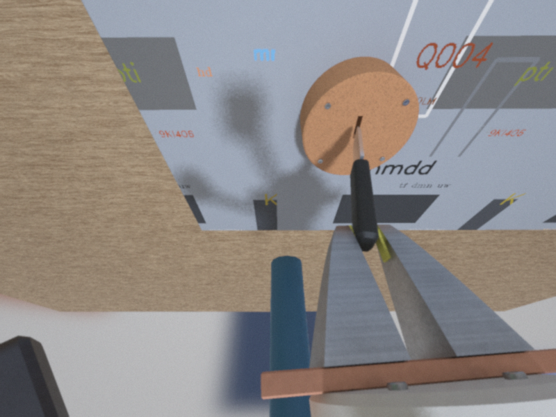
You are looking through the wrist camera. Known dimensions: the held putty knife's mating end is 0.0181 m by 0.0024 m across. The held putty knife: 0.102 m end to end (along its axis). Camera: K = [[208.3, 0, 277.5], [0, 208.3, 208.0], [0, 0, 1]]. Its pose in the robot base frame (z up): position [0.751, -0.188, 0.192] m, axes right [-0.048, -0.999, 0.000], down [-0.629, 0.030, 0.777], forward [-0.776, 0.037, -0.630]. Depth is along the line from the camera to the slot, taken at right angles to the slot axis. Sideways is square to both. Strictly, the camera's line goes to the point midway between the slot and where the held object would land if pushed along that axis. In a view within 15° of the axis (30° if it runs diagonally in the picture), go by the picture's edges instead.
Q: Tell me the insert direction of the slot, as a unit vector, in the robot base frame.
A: [0.00, 0.00, -1.00]
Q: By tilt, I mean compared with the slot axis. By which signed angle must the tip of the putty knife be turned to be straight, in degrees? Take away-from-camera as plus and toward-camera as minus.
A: -8°
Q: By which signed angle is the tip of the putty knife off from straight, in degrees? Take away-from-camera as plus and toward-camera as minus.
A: +8°
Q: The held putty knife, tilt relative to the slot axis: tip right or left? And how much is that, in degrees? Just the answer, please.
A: right, 8 deg
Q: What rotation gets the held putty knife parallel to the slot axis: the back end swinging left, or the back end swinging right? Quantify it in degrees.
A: right, 8 deg
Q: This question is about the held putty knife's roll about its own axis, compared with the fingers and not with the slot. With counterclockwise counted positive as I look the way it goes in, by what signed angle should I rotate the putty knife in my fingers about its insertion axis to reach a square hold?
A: -6°
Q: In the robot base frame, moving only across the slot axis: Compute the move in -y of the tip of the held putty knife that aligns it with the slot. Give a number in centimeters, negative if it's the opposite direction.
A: 0.3
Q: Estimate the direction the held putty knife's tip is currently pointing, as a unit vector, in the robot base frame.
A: [-0.03, -0.19, -0.98]
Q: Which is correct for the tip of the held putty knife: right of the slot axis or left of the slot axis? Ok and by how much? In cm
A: left, 0.3 cm
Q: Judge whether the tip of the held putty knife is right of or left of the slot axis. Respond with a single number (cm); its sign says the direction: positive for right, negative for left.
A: -0.3
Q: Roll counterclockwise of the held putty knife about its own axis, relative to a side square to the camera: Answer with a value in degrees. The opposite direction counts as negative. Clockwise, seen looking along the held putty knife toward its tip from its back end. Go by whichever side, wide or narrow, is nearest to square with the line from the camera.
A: -16
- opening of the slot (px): (357, 127)
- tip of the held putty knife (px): (356, 134)
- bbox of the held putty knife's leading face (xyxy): [353, 126, 358, 141]
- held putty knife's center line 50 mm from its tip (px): (359, 175)
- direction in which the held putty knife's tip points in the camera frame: [0.19, -0.75, 0.64]
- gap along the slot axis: 0.9 cm
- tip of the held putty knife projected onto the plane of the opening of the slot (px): (353, 128)
